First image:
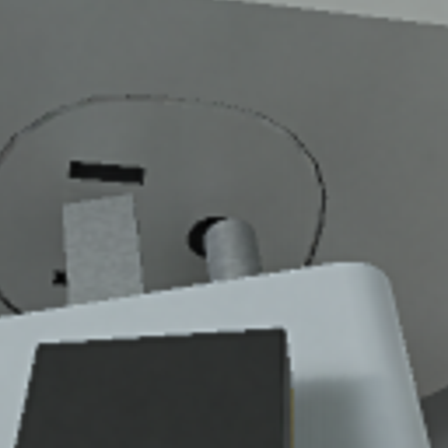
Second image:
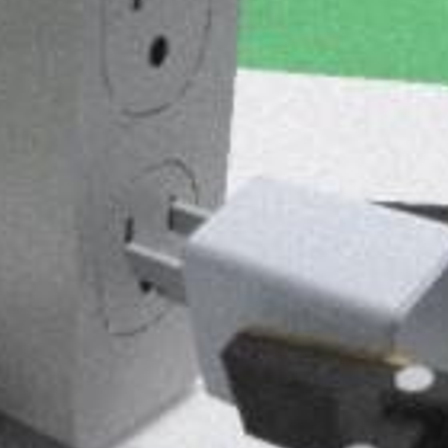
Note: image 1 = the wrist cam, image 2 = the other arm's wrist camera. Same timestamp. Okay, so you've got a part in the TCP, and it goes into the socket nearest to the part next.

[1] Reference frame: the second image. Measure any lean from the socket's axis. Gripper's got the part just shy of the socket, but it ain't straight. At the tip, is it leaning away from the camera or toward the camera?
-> Away
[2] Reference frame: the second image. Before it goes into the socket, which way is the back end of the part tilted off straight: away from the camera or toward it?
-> The back end is tilted 2° toward the camera.
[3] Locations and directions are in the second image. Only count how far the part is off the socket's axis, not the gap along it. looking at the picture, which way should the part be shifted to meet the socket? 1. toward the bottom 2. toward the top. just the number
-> 2
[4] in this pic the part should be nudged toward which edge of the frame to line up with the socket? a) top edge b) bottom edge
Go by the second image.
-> a
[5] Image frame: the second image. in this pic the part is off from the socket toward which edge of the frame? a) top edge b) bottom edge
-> b
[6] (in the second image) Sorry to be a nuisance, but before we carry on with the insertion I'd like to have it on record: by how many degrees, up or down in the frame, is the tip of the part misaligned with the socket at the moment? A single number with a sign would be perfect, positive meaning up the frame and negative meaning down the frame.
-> +2°
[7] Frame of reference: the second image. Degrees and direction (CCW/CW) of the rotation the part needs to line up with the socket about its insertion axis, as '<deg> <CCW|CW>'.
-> 19 CW
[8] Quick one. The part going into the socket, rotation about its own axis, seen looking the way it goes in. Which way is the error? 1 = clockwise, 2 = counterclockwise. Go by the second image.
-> 2
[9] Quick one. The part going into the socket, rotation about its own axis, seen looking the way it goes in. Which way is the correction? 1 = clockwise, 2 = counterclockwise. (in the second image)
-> 1
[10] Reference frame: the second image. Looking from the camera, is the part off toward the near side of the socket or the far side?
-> Far side
